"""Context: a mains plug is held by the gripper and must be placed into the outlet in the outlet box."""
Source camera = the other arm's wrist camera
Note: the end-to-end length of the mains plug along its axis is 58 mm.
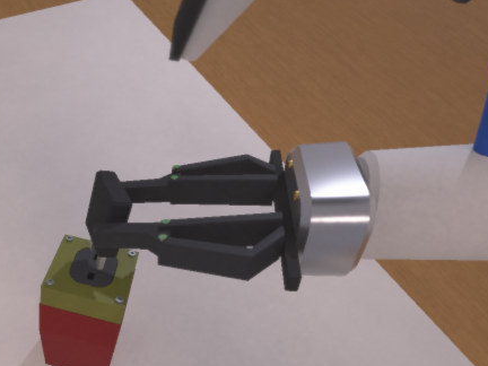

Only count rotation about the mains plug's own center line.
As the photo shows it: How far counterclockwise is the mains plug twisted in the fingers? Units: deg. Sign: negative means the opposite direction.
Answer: 26
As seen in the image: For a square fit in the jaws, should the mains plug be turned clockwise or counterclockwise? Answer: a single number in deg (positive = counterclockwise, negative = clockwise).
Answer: -26
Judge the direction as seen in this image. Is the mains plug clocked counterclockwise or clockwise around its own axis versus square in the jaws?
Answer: counterclockwise
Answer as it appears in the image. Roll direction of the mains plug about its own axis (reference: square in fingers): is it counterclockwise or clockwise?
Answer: counterclockwise
